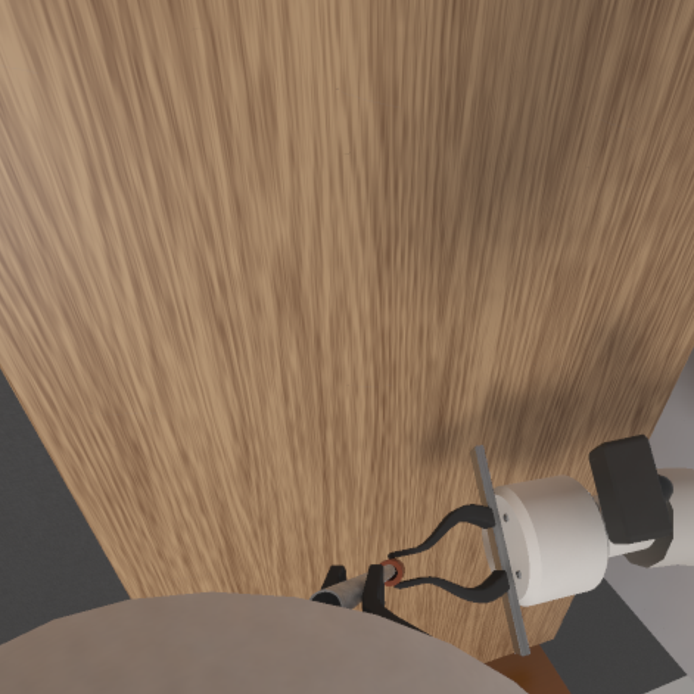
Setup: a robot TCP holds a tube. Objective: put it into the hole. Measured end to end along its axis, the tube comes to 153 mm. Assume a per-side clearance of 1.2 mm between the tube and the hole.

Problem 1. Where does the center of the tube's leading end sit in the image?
(389, 570)
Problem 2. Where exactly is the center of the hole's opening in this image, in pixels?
(389, 572)
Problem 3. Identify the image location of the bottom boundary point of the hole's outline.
(389, 581)
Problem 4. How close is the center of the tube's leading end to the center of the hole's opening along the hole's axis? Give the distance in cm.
Unclear from nearly end-on: about 0 to 2.2 cm. A side view would settle it.
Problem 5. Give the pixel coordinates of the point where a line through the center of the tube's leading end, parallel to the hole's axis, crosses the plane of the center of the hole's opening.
(391, 569)
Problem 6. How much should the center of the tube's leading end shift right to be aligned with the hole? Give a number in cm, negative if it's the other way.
-0.1
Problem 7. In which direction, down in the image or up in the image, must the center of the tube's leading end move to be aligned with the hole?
down
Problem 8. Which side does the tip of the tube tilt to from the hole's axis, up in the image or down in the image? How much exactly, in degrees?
0°
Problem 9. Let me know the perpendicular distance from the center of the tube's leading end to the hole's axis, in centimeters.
0.2
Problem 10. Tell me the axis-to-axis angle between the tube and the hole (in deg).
0
